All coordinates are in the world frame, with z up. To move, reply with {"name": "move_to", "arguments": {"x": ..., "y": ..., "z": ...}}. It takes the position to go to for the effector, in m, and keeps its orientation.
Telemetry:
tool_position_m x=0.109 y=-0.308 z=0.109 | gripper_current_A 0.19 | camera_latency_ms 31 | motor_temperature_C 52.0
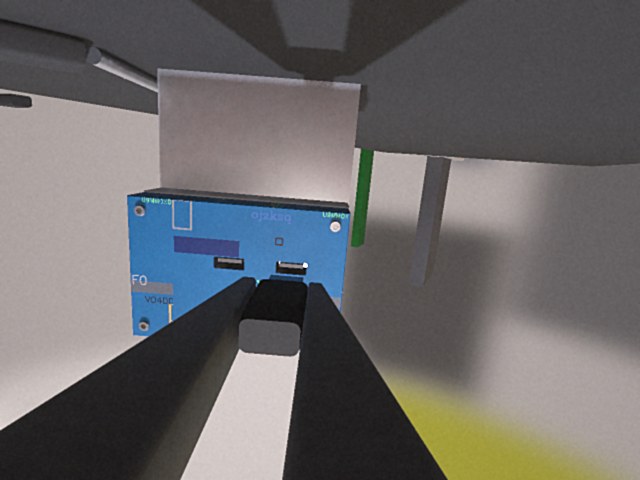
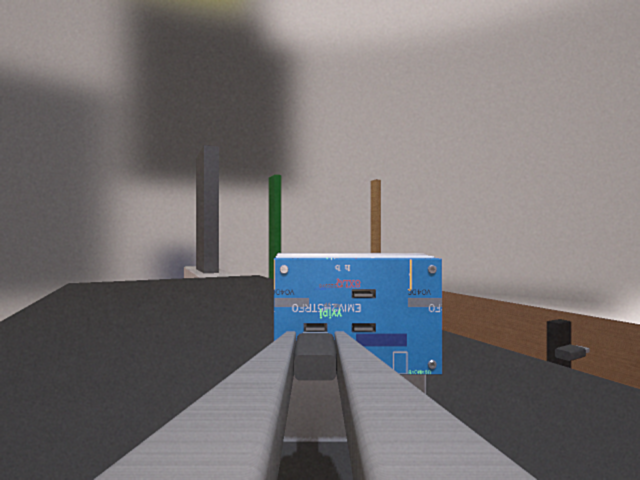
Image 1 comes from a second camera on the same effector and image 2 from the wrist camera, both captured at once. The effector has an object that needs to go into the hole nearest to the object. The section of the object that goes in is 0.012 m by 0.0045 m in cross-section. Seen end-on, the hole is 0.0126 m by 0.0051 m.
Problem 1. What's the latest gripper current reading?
0.19 A
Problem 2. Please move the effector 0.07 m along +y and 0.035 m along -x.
{"name": "move_to", "arguments": {"x": 0.074, "y": -0.238, "z": 0.109}}
